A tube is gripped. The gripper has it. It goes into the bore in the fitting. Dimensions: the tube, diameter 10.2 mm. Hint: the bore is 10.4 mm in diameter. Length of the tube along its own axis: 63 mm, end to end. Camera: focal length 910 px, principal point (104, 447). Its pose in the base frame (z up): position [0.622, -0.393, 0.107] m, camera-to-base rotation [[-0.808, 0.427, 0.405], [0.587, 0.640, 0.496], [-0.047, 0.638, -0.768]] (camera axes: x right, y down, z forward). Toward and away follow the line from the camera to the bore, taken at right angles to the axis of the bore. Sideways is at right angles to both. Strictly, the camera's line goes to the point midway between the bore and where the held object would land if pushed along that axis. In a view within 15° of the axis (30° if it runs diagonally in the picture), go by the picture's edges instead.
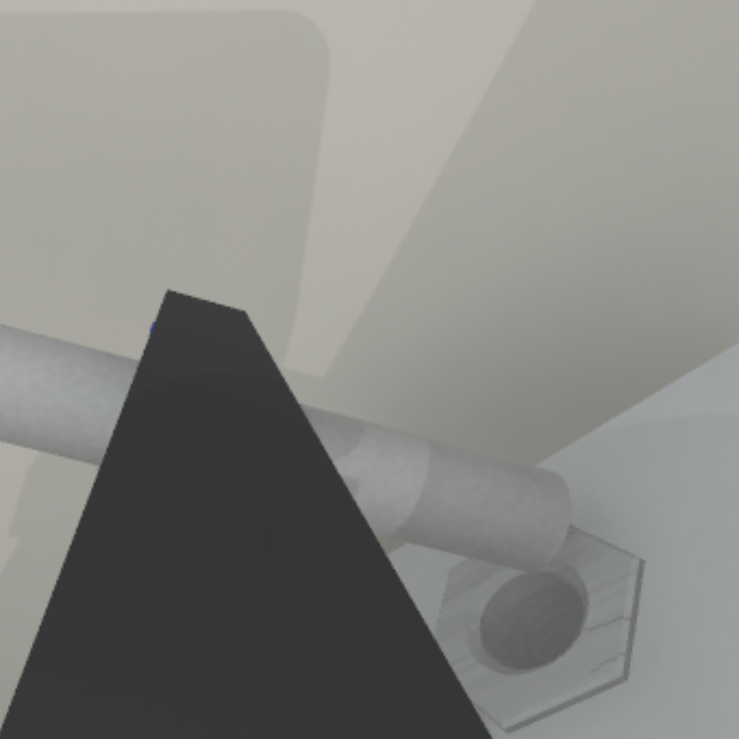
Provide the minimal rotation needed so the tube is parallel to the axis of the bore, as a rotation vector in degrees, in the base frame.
[0, 0, -26]

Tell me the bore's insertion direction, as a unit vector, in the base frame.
[-0.21, 0.98, 0.00]

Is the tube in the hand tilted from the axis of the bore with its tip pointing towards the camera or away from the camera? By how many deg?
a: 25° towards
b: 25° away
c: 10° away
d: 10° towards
d

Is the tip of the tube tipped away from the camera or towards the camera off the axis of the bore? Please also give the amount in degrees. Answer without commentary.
10° towards

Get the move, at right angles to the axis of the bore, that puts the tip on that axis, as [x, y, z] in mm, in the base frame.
[5.2, 1.1, 7.1]

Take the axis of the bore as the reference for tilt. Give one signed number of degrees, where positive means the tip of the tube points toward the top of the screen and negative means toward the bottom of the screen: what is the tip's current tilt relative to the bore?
24

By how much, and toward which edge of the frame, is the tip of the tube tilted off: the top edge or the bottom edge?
24° toward the top edge

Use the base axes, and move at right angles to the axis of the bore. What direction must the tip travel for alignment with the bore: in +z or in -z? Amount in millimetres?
7.1 mm +z

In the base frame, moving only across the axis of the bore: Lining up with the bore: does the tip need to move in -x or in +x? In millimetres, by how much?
5.2 mm +x

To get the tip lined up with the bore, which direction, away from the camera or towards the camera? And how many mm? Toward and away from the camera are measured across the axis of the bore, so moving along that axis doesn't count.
4.8 mm towards

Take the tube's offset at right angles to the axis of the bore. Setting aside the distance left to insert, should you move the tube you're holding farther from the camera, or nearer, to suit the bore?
Nearer

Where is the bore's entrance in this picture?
(523, 613)

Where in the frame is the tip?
(535, 520)

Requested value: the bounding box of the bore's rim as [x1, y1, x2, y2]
[474, 565, 577, 664]

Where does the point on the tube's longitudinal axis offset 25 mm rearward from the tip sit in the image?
(296, 458)

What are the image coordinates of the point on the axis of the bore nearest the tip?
(509, 602)

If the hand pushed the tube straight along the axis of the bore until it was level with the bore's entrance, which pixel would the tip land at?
(549, 532)
